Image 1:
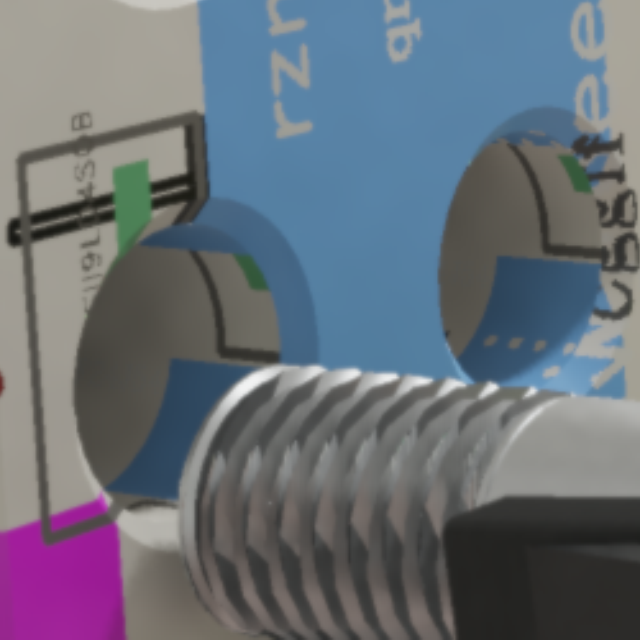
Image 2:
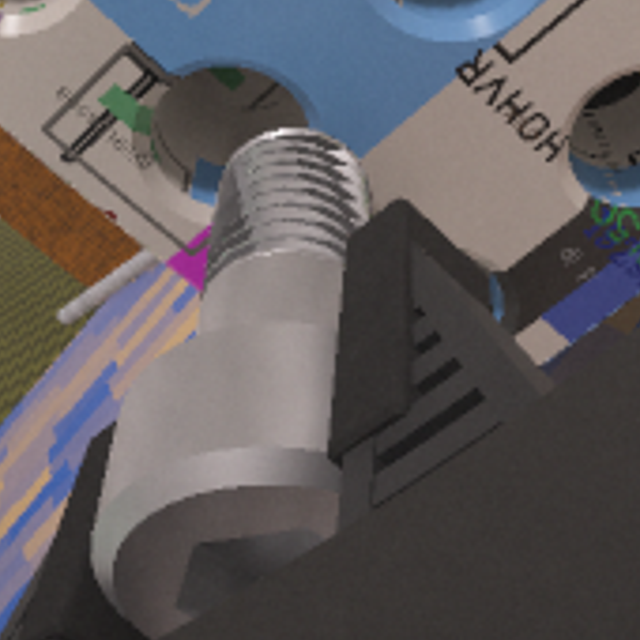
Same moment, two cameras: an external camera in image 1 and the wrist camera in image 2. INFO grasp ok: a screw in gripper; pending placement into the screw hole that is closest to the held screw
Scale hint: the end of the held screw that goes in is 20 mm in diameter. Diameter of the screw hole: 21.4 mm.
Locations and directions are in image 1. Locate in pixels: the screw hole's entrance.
[200, 373]
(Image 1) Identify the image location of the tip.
[265, 498]
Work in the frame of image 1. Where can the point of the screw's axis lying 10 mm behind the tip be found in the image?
[369, 512]
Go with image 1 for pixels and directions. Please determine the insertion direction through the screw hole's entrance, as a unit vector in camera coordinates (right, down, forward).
[-0.83, 0.02, 0.56]
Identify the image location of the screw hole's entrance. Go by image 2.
[228, 146]
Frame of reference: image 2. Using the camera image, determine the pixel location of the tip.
[295, 191]
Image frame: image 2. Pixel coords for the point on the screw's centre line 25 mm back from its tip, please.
[289, 308]
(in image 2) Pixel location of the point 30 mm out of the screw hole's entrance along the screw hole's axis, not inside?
[205, 283]
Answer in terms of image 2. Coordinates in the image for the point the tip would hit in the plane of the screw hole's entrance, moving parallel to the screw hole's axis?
[295, 179]
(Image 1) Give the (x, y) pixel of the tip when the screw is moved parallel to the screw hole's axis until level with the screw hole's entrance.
[235, 494]
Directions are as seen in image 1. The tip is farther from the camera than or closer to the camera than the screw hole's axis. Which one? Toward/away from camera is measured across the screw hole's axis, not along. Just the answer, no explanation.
farther
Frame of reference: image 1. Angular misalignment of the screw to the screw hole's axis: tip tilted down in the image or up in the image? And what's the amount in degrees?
0.0 degrees
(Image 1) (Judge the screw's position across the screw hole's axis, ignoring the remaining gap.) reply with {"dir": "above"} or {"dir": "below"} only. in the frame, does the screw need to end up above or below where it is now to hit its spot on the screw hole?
{"dir": "above"}
